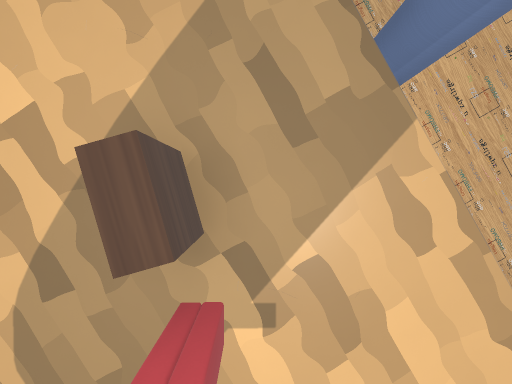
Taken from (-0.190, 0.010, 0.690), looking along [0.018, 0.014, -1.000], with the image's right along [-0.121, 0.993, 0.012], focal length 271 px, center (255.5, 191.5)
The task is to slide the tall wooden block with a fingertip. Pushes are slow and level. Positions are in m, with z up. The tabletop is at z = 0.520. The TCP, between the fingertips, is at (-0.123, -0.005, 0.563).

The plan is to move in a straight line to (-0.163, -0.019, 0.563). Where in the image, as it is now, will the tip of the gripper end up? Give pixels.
(183, 236)

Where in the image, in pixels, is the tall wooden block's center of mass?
(154, 200)

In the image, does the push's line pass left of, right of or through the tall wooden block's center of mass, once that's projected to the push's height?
Right of it

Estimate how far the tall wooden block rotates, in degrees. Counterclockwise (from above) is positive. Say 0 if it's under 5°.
10

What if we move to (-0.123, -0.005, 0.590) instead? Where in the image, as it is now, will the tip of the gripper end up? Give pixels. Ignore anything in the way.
(189, 359)

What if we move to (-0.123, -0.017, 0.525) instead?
(194, 289)

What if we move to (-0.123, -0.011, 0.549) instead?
(197, 308)

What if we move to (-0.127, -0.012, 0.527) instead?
(202, 286)

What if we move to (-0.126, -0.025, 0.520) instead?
(185, 282)
